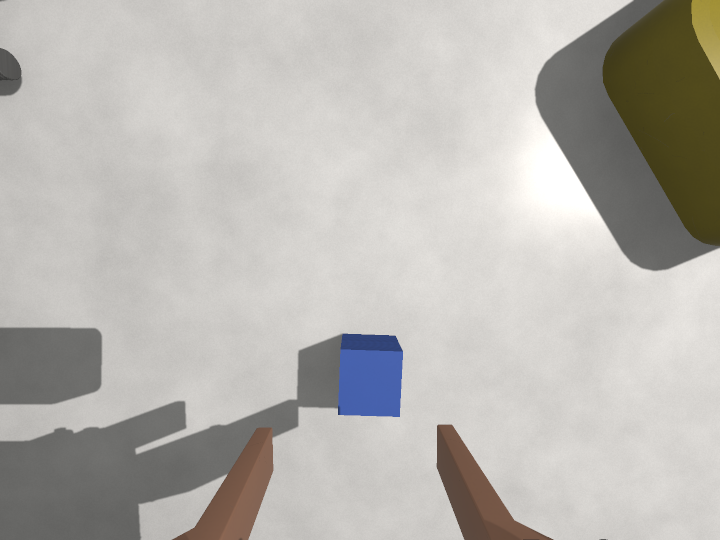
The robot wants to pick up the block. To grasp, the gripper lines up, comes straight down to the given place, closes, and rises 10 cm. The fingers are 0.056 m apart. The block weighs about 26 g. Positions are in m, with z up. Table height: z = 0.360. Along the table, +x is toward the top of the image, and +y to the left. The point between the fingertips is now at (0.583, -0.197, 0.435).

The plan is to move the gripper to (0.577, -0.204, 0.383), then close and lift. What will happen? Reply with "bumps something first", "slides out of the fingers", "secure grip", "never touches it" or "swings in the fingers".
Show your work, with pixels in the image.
Open fingertips: (312, 397) and (423, 395)
Their height above the table: 0.023 m
Way in: clear.
The fingers overlap it by 0.006 m from their tips.
Width at the pads: 0.030 m
Once gripped, the pads press on it head-on.
Weight: about 26 g
Center of mass: (368, 372), 0.010 m horizontally from the middle of where it's gripped
The pads can hold that.
Answer: secure grip
